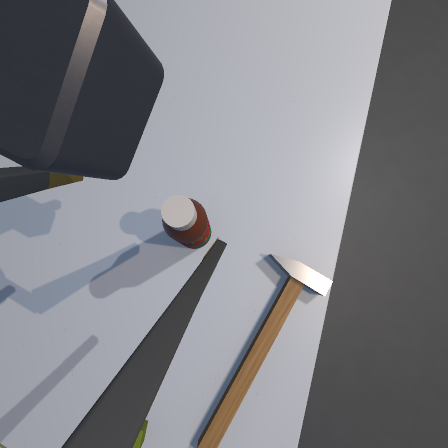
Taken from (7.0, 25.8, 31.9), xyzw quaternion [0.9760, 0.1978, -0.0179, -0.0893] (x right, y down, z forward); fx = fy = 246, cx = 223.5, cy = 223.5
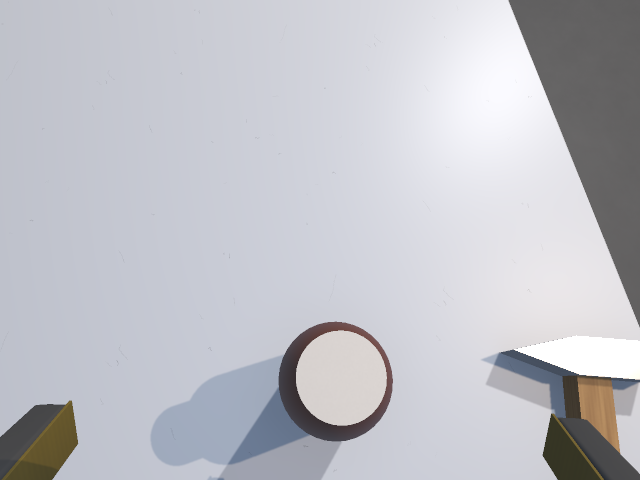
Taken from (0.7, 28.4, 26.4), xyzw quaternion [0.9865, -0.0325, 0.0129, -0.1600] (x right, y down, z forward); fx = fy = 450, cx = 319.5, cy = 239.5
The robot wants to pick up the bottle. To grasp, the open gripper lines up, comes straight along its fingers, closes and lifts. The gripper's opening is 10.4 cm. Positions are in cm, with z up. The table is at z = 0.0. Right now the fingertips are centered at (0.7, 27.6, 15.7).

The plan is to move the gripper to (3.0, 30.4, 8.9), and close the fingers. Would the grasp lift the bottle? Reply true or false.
true

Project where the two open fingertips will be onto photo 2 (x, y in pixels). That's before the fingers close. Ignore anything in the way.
(232, 327) and (501, 334)

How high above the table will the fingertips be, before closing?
8.9 cm
